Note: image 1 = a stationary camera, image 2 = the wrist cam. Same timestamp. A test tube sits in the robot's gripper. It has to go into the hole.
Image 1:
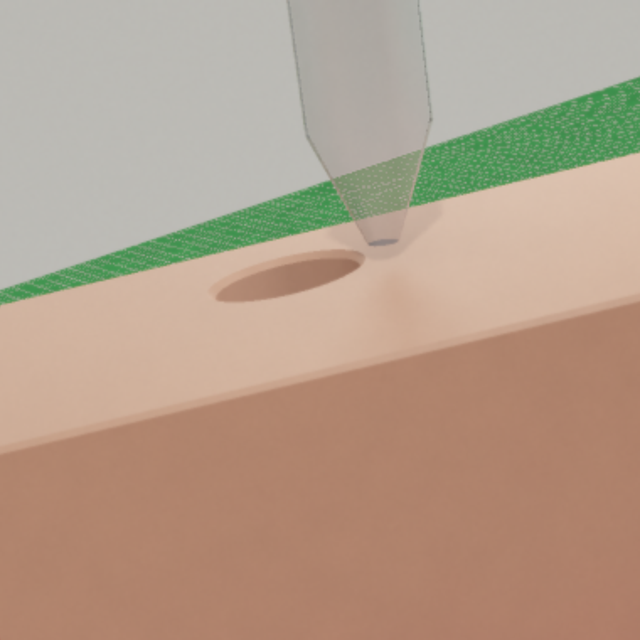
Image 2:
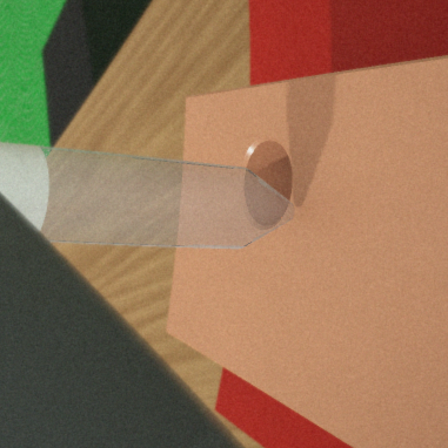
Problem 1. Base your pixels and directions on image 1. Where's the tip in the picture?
(383, 242)
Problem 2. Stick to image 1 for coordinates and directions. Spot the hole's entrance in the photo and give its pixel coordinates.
(286, 275)
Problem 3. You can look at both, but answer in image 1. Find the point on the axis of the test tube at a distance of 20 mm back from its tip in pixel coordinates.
(360, 55)
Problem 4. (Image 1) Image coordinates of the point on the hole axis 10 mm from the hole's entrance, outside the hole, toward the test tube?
(265, 188)
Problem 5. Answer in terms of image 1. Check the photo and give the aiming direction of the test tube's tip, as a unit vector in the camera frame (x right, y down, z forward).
[0.13, 0.91, 0.39]
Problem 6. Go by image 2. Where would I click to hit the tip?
(288, 211)
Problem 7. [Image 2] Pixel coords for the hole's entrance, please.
(264, 182)
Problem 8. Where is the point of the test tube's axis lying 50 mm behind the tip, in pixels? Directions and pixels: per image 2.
(38, 193)
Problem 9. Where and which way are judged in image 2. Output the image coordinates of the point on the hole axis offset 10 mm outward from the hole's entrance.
(224, 180)
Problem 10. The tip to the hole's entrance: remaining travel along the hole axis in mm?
2 mm
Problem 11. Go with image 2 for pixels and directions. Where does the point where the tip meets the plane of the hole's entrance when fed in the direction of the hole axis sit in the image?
(296, 211)
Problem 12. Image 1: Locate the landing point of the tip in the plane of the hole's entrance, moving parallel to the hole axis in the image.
(387, 261)
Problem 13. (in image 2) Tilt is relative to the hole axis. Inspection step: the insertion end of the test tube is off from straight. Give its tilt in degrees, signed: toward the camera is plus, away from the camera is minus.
-5°
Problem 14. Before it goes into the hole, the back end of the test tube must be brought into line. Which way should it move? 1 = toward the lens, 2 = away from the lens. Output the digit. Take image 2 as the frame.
2
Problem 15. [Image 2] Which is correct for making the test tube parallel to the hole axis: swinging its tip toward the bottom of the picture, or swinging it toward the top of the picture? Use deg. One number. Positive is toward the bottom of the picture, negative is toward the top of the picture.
-1
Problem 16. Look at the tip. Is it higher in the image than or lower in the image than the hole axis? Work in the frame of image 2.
lower
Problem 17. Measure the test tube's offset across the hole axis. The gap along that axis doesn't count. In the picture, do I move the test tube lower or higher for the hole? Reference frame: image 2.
Move it higher in the picture.
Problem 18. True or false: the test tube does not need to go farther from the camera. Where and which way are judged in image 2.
False
